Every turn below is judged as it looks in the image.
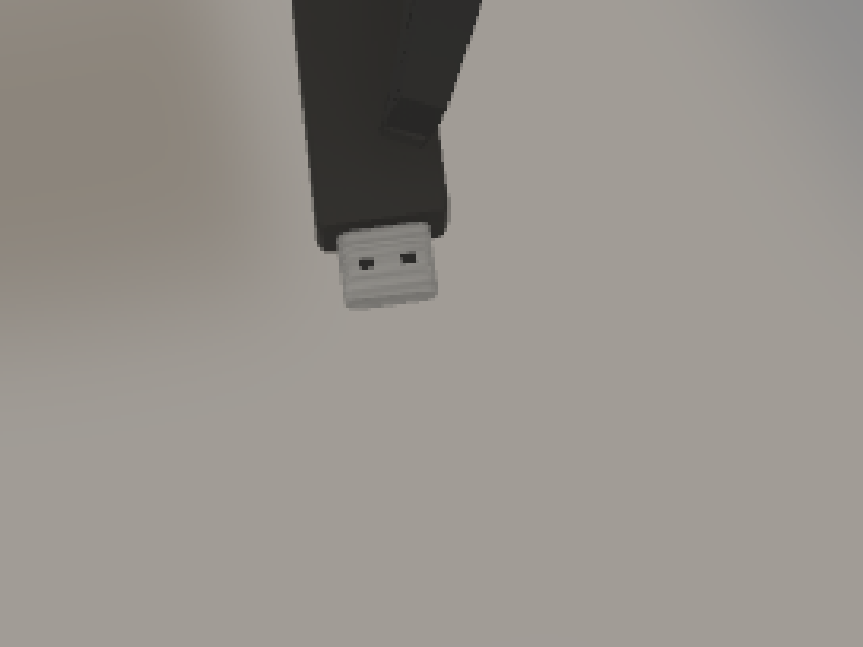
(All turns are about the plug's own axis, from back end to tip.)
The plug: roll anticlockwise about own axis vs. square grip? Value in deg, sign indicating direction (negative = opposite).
17
